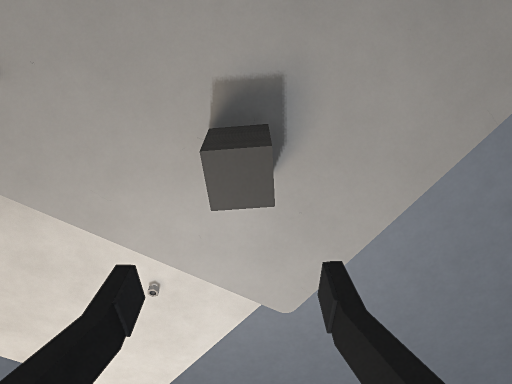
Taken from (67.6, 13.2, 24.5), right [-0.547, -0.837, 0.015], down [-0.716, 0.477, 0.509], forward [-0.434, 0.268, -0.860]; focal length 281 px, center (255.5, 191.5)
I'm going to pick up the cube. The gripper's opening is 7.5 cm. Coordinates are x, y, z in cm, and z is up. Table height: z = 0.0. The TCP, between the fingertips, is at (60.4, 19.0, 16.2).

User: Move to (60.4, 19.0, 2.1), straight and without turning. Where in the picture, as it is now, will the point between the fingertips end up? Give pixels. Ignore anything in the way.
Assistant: (241, 151)

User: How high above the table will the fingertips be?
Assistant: 2.1 cm

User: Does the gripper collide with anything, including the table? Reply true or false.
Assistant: false

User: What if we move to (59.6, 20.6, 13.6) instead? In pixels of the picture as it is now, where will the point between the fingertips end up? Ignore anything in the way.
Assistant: (217, 262)

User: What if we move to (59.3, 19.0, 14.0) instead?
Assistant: (245, 258)
